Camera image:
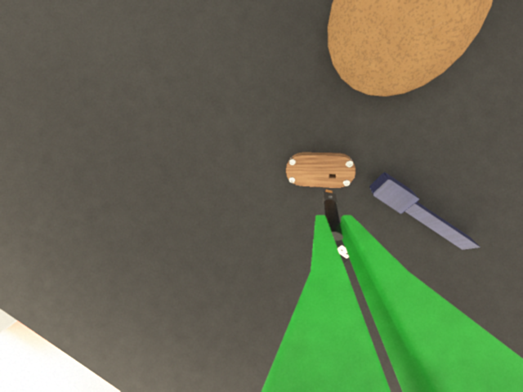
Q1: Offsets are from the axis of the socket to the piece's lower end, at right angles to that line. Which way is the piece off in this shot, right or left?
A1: It's off to the left.
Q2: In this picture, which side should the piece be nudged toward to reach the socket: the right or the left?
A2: It should be nudged toward the right.
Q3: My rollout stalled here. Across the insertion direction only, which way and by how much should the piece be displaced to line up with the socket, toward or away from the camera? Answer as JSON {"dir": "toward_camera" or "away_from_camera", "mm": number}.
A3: {"dir": "toward_camera", "mm": 8.2}
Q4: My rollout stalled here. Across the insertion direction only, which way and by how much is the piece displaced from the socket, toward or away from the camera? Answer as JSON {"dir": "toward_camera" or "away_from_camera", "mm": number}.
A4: {"dir": "away_from_camera", "mm": 8.2}
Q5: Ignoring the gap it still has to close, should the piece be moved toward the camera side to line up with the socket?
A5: Yes
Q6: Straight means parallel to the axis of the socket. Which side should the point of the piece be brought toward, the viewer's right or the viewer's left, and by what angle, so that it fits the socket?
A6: The viewer's right, 2°
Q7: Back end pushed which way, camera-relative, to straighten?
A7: Away from the camera.
